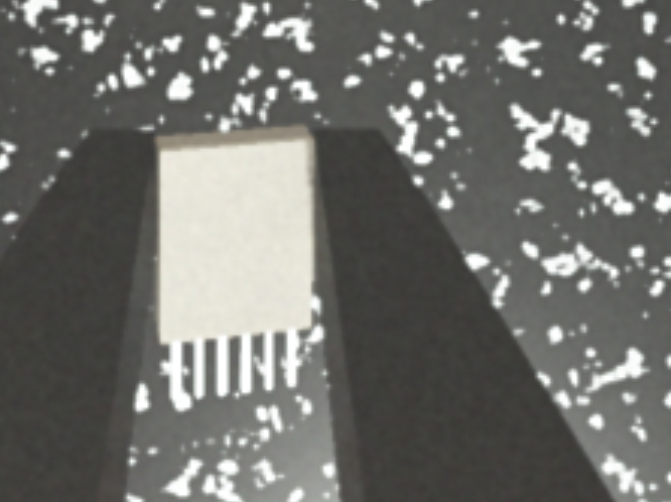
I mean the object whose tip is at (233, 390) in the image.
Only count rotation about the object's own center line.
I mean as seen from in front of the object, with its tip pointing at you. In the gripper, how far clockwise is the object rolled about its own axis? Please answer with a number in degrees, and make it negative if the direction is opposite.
+11
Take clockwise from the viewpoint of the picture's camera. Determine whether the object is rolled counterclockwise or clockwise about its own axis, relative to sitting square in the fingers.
Counterclockwise
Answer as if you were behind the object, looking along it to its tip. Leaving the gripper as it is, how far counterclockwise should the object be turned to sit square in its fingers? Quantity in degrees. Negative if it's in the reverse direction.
-11
